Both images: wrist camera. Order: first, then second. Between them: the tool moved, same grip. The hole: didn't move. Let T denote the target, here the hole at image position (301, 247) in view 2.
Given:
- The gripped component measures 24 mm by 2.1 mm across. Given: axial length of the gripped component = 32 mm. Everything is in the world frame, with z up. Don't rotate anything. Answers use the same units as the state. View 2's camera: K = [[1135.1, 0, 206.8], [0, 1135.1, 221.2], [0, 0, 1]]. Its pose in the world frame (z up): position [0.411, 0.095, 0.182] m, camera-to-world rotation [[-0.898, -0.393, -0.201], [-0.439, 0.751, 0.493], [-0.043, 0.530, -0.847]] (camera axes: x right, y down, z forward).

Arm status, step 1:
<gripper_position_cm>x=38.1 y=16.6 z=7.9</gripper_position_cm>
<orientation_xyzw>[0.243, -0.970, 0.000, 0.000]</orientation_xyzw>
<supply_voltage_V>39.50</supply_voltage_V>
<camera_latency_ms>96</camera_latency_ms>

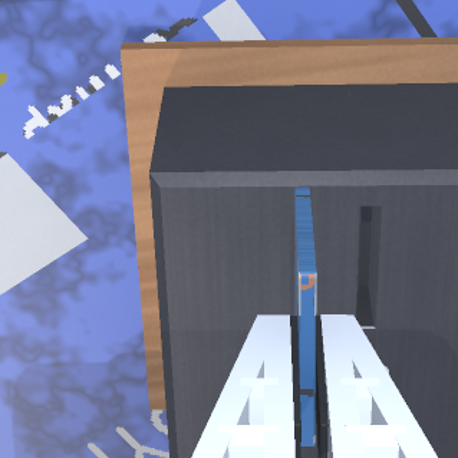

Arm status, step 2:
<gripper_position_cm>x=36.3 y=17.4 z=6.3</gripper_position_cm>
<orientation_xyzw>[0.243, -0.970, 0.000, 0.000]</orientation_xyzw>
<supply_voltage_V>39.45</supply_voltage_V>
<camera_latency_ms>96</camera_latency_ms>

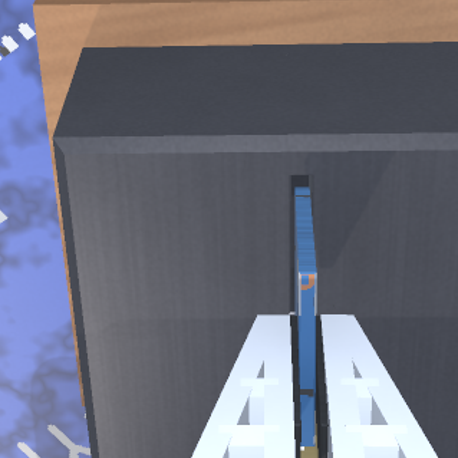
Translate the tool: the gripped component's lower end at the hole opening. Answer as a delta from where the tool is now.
x=0.0 y=0.0 z=-0.5
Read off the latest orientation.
[0.243, -0.970, 0.000, 0.000]
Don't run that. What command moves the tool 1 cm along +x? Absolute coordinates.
x=37.3 y=17.4 z=6.3
